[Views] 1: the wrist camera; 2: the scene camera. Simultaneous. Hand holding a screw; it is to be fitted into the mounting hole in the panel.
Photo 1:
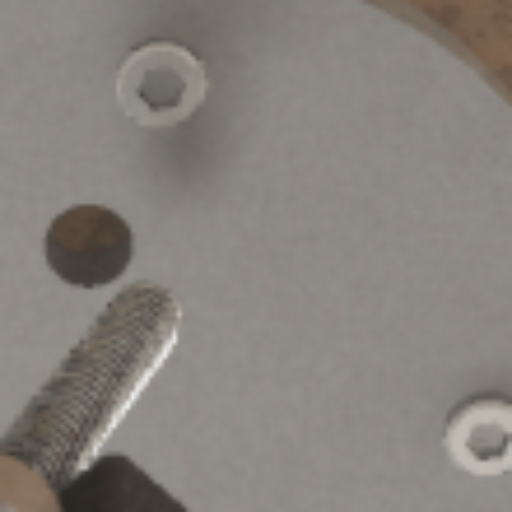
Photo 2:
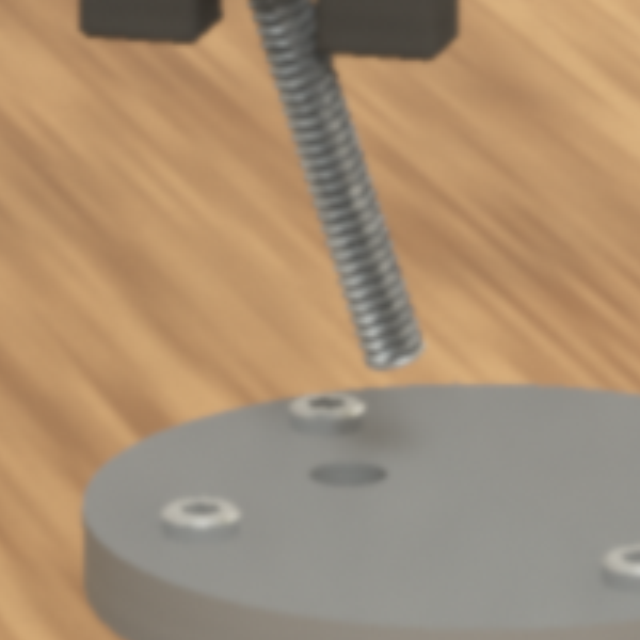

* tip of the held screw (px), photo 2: (396, 356)
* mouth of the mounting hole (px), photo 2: (347, 474)
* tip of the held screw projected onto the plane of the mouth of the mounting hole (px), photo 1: (142, 261)
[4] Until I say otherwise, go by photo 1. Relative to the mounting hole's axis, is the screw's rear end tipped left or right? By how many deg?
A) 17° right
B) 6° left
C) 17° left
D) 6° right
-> C
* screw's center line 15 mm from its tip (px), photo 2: (338, 180)
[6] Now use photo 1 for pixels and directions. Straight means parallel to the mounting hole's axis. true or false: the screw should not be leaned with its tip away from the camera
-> true
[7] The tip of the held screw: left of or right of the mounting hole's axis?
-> right
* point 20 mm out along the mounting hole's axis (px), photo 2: (347, 220)
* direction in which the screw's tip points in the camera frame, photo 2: [0.28, 0.86, 0.42]
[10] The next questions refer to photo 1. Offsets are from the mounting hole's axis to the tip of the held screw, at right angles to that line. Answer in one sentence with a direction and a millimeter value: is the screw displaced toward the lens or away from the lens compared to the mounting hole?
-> It is displaced 1.4 mm away from the lens.
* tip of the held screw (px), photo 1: (147, 315)
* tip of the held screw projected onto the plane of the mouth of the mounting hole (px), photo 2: (396, 471)
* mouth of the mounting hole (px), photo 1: (88, 246)
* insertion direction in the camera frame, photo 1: [-0.01, -0.42, 0.91]
